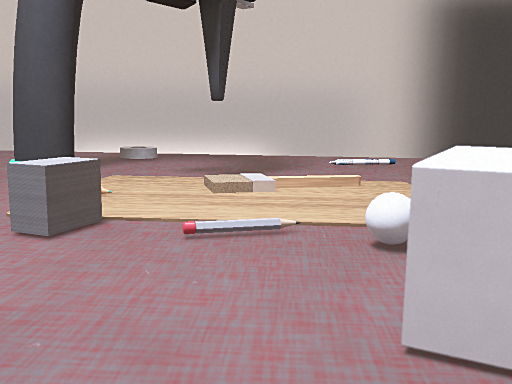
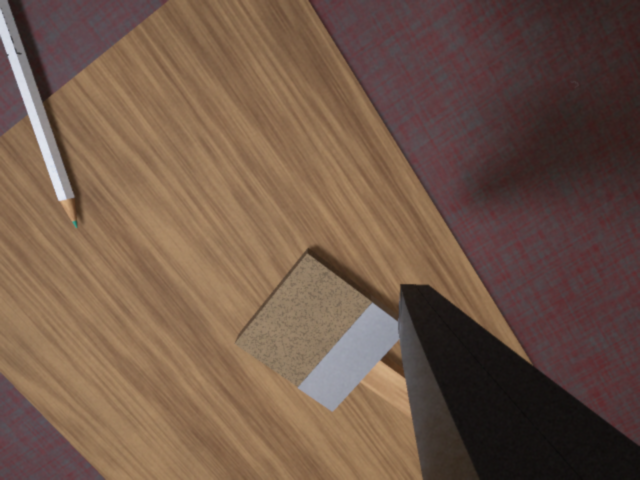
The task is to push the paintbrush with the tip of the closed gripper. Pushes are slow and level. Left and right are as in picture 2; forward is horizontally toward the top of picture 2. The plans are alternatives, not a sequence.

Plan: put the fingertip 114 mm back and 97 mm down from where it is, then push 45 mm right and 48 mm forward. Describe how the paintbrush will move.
It slides, and turns counterclockwise by about 40° (seen from above).

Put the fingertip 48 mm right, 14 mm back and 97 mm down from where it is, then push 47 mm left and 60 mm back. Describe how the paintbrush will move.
It slides along with almost no turn.

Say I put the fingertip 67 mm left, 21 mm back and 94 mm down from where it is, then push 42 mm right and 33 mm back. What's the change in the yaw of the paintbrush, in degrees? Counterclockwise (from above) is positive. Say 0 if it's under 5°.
0

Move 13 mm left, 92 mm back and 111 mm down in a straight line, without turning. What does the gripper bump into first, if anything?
The paintbrush

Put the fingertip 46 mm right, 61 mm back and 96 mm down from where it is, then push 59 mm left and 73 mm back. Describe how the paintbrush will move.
It slides, and turns clockwise by about 45° (seen from above).

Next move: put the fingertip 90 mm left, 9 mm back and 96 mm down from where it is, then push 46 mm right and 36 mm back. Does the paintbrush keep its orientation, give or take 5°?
Yes.
